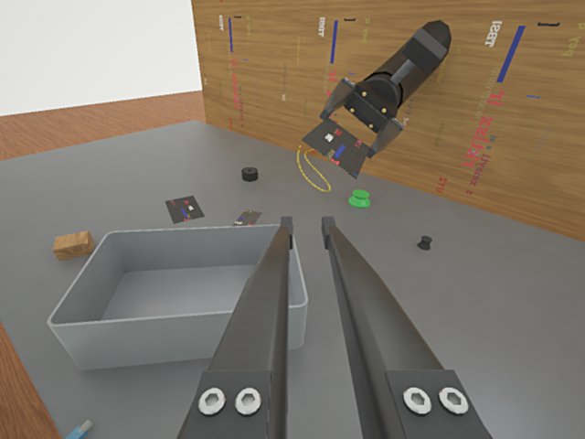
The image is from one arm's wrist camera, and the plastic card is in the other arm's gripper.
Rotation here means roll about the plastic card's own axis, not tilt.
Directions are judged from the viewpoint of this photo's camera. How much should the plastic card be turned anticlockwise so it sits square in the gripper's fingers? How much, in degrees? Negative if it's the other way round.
-3
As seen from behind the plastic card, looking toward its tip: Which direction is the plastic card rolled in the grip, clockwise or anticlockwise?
clockwise
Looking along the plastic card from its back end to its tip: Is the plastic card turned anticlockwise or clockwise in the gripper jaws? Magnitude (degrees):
clockwise, 3°
